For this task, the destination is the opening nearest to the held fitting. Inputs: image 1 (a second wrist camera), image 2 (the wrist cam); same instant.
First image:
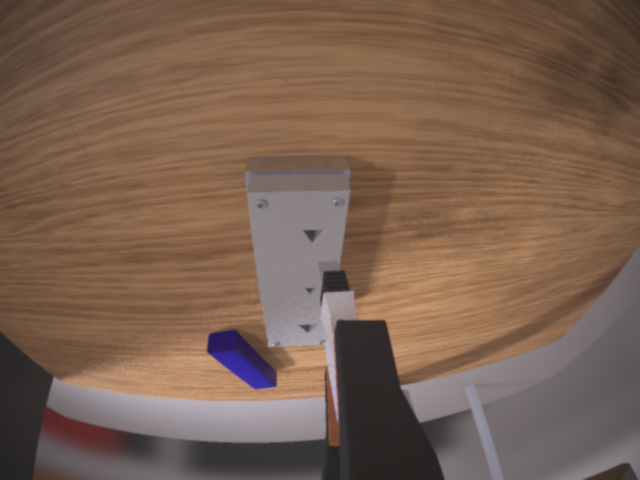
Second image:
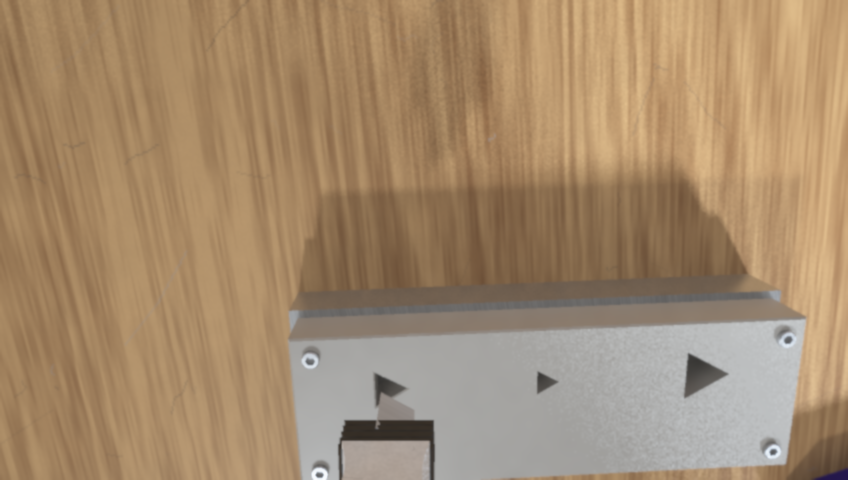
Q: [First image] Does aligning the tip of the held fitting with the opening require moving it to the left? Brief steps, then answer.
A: Tip at [327, 265], opening at [313, 234]
Gap along the axis ≈ 17.9 mm
Pushed straight in, it lands at [322, 238]
Its miss has a component of 8.9 px to the right
Scale that way ≈ 2.1 px/mm
Offset = 8.9 / 2.1 = 4.2 mm
Final answer: yes
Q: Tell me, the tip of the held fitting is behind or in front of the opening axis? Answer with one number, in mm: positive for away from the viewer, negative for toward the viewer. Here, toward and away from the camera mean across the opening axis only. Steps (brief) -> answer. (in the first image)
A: The first image: tip at [327, 265], opening at [313, 234]
The second image: tip at [392, 409], opening at [385, 389]
Let g be the gap along the axis, d the offset away from the first image's camera, and s the offset to the right in the first image
s ≈ 4.2 mm
In the first image it looks 14.0 mm out along the axis: 0.66 g + 0.75 d - 0.02 s = 14.0
In the second image it looks 1.7 mm across the axis (right is positive): 0.97 d - 0.25 s = 1.7
Solving: g = 18.1 mm, d = 2.8 mm
Final answer: +2.8
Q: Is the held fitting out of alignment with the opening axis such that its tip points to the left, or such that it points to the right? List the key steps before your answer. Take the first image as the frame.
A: Tip at [327, 265]
20 mm back along its center line: [335, 301]
If it were straight, that would be at [333, 302]
The difference has a component of 1.9 px to the right
At about 2.56 px/mm, that's 1.9 / 2.56 = 0.7 mm
Its tail end leans asin(0.7 / 20) = 2° that way, so its tip points to the left
Final answer: left
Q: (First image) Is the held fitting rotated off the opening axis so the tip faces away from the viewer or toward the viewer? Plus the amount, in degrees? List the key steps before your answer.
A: Tip at [327, 265]
20 mm back along its center line: [335, 301]
If it were straight, that would be at [333, 302]
The difference has a component of 1.0 px toward the viewer
At about 1.46 px/mm, that's 1.0 / 1.46 = 0.7 mm
Its tail end leans asin(0.7 / 20) = 2° that way, so its tip points away from the viewer
Final answer: 2° away
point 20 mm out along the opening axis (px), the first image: [317, 266]
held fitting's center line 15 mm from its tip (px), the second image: [388, 446]
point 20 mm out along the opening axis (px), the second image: [383, 433]
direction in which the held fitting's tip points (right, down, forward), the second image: [0.00, -0.21, 0.98]
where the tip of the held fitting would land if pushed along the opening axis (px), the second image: [393, 373]
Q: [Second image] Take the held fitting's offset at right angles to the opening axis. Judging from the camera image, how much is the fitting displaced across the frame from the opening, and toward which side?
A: 1.8 mm toward the right
